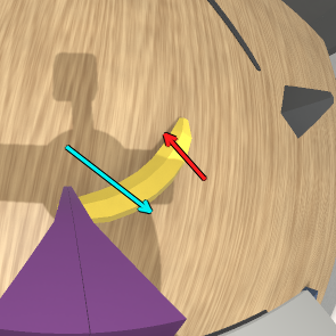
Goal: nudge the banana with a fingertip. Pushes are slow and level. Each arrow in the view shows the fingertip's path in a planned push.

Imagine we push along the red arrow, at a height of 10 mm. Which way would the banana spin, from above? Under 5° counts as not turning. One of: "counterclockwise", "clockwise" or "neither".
counterclockwise
